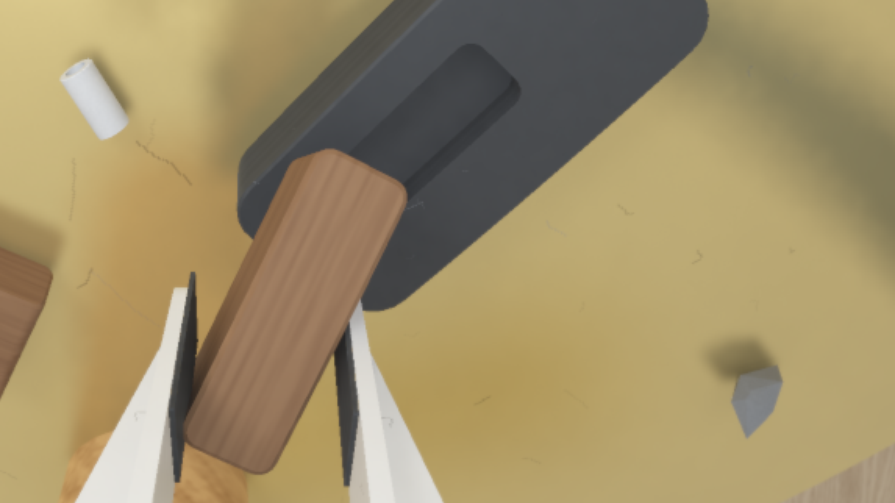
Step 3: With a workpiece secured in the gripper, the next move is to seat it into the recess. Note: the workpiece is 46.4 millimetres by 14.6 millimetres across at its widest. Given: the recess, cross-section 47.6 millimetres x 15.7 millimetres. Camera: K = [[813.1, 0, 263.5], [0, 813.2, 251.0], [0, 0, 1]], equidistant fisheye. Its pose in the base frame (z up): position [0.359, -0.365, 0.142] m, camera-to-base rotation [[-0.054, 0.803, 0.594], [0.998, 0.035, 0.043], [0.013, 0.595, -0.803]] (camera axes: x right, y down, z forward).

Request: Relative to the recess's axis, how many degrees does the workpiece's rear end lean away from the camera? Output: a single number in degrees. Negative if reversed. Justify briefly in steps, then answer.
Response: If it were straight, the workpiece would be seen about 39° from end-on
It's seen about 8° from end-on
Its rear end leans 39 - 8 = 31° towards the camera, so its leading end points away from the camera
So: -31
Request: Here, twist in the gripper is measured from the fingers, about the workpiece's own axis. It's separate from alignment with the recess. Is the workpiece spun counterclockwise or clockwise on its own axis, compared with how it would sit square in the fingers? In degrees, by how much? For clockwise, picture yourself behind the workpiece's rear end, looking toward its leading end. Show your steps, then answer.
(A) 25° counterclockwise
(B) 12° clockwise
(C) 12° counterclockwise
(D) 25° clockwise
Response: Across its leading end, its midline runs from [221, 395] to [329, 174]
Square in the fingers, that would run from [272, 406] to [278, 161]
So it's rolled about 25° clockwise
So: D
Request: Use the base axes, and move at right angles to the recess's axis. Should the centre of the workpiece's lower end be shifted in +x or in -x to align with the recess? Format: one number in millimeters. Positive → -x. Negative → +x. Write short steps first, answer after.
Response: Move right ≈ 26.9 mm, along [-0.24, 0.97, 0.00]
Move away from the camera ≈ -15.8 mm, along [0.97, 0.24, 0.00]
x: 26.9 × -0.24 + -15.8 × 0.97 = -21.8 mm
So: 21.8
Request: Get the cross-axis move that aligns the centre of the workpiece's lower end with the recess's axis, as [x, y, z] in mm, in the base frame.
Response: [-21.7, 22.4, 0.0]
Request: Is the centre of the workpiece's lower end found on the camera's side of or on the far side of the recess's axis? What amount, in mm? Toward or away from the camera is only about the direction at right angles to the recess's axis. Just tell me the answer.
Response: 15.8 mm to the far side
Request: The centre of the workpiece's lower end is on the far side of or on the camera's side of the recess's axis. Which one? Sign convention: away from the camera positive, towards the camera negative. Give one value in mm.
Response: 15.8
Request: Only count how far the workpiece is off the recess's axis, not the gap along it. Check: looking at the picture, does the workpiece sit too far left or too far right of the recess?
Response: Too far left
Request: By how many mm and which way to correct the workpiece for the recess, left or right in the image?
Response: 26.9 mm right
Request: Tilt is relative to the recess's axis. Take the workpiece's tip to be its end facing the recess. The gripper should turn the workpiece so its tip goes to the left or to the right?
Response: So the tip goes to the right.
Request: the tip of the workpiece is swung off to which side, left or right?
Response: left
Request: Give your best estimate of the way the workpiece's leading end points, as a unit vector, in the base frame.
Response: [0.53, -0.02, -0.85]
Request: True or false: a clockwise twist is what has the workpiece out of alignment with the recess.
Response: False
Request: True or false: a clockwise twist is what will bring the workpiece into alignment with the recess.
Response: True
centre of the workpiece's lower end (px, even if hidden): [275, 285]
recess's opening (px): [404, 153]
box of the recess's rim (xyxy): [293, 43, 519, 251]
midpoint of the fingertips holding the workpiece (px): [266, 309]
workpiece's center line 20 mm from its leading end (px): [284, 301]
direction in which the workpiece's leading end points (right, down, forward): [-0.06, -0.08, 1.00]
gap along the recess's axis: 12.2 mm
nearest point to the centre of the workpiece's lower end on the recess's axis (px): [416, 189]
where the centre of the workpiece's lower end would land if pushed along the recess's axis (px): [273, 246]
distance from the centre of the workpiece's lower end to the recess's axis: 31.2 mm
